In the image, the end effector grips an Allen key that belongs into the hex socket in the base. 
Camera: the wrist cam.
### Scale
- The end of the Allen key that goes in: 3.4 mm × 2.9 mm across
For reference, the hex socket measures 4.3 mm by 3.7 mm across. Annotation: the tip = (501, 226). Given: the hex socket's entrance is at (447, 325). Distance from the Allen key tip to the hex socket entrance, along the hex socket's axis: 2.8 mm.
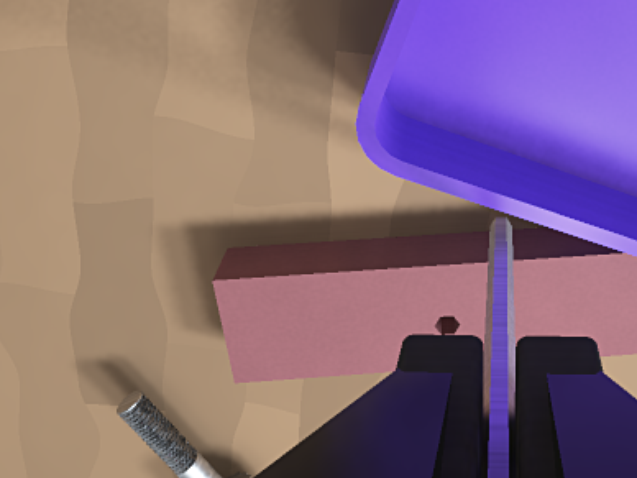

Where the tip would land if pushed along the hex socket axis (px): (499, 216)
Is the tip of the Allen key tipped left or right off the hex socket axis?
Right
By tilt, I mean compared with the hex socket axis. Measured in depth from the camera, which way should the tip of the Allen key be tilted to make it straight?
Toward the camera
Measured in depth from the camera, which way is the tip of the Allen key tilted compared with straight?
Away from the camera
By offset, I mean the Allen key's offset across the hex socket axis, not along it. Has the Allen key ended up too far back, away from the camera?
No
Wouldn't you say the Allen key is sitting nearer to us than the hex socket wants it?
Yes
